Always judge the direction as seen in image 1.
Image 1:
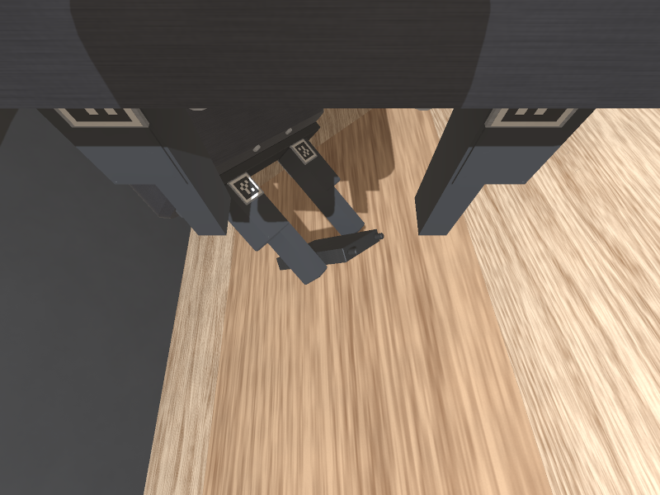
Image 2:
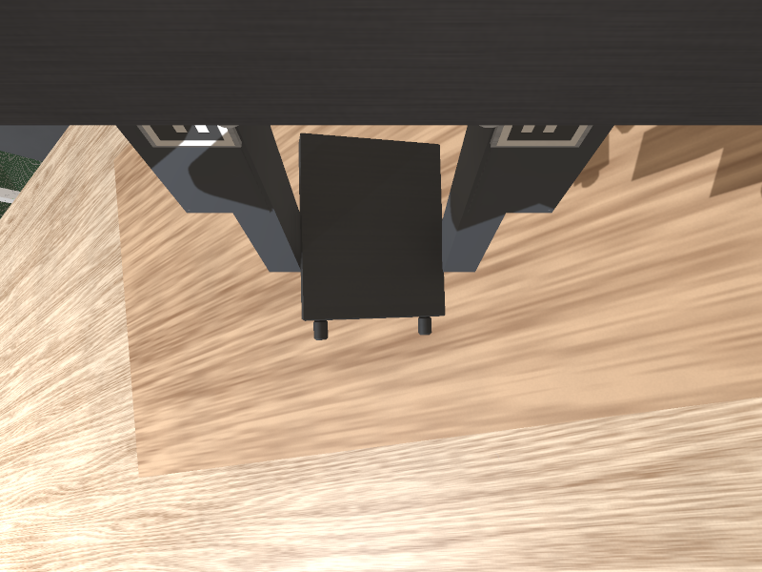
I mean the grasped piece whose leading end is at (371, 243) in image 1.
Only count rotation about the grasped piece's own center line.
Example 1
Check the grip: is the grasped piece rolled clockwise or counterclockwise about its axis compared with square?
Clockwise

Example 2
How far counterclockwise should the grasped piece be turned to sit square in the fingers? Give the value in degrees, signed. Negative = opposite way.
15
